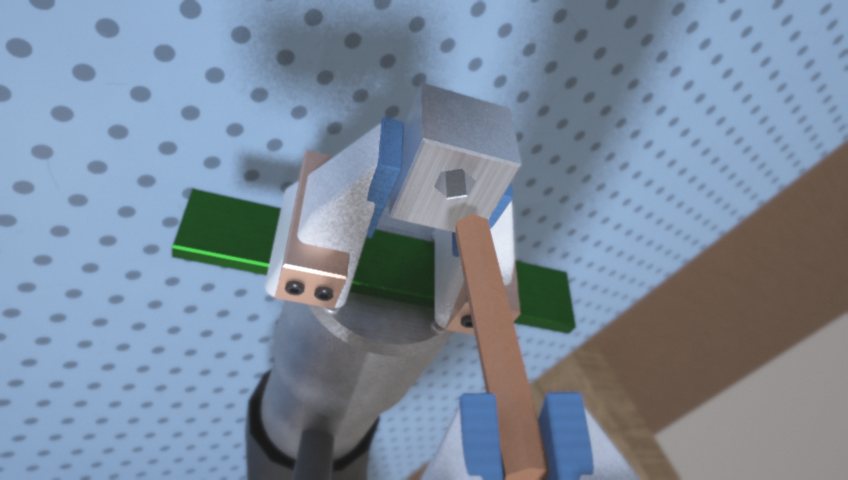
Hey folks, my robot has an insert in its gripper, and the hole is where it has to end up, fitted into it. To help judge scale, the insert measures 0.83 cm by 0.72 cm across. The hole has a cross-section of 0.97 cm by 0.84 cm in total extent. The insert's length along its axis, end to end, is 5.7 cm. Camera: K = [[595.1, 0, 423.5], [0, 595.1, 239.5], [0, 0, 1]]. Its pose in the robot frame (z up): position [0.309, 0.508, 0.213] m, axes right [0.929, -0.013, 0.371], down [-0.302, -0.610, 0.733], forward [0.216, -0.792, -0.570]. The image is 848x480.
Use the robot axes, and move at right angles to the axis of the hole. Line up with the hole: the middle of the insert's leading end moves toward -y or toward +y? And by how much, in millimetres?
3.3 mm +y
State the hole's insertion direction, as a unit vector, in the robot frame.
[0.35, -0.09, -0.93]
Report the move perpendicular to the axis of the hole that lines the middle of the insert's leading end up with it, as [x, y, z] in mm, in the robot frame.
[-3.1, 3.3, -1.5]
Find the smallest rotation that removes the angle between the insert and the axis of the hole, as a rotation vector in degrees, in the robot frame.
[0, -5, 1]
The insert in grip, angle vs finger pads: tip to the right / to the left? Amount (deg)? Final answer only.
5.7° left
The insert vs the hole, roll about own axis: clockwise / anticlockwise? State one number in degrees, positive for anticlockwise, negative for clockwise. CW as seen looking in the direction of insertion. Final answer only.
+19.9
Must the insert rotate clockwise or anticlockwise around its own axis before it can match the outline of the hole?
clockwise
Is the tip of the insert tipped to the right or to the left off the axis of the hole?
left
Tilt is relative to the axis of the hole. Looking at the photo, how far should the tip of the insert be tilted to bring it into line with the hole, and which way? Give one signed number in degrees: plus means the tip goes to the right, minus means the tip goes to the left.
5.0°
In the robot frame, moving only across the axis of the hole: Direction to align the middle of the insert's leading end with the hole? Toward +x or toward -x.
-x
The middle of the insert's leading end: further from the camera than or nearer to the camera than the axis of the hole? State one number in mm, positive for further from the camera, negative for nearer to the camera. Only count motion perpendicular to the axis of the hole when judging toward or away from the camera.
+3.6
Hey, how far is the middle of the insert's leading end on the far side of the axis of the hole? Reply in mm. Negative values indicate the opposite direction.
+3.6
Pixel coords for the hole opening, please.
(454, 184)
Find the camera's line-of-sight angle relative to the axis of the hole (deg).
42.0
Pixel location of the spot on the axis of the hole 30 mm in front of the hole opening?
(461, 284)
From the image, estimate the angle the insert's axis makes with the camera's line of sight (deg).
46.4
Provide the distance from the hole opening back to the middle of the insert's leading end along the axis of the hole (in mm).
10.8
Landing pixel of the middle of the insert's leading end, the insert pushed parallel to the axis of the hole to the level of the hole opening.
(468, 194)
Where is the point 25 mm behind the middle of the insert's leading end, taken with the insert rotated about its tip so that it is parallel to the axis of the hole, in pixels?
(480, 317)
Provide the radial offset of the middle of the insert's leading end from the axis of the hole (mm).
4.8
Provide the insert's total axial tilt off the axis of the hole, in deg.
5.0
